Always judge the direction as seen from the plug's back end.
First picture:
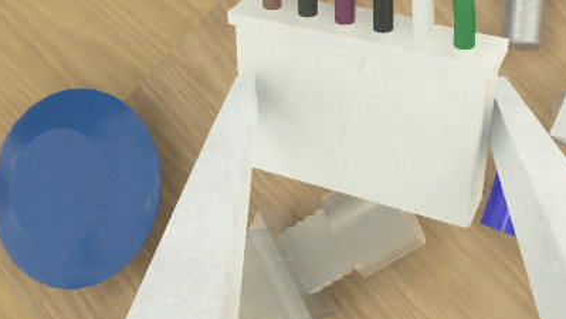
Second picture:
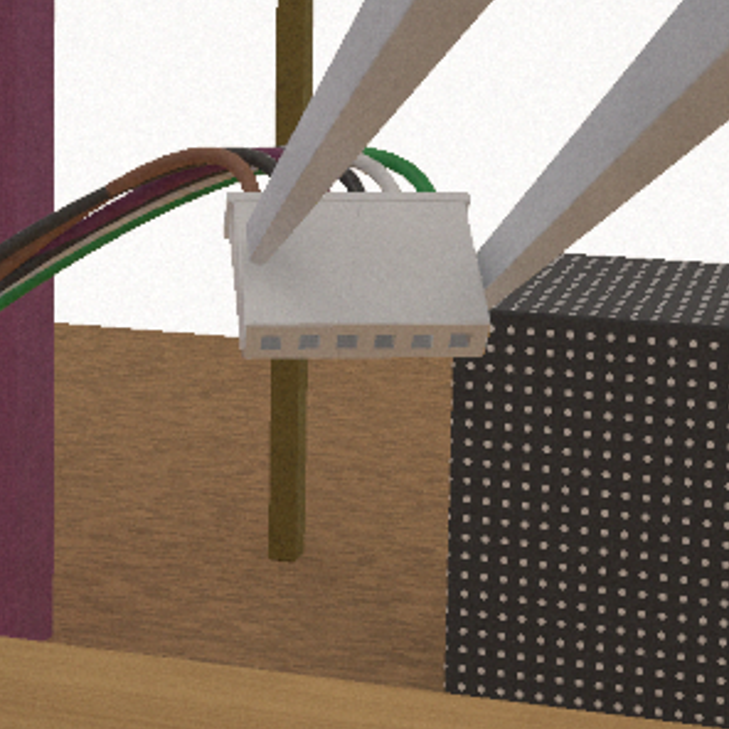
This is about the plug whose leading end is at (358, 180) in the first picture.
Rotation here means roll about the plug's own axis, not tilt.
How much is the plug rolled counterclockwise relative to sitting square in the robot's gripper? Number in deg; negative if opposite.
-25
